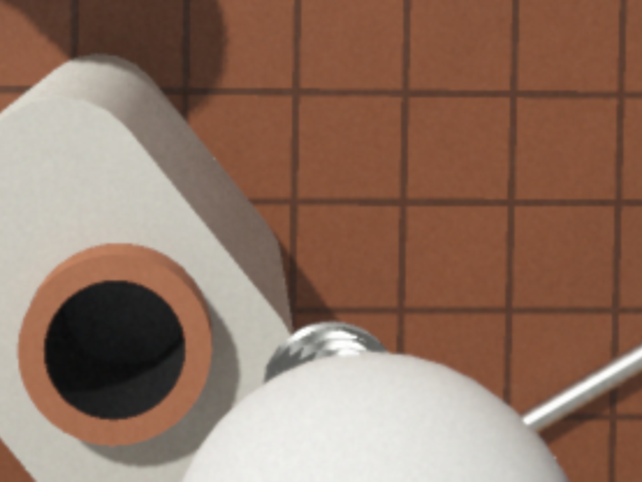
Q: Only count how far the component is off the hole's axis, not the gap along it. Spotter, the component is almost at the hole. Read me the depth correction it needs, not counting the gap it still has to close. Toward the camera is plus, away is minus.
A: +1.9 mm

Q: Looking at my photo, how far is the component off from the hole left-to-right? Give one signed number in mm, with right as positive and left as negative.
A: +26.7 mm
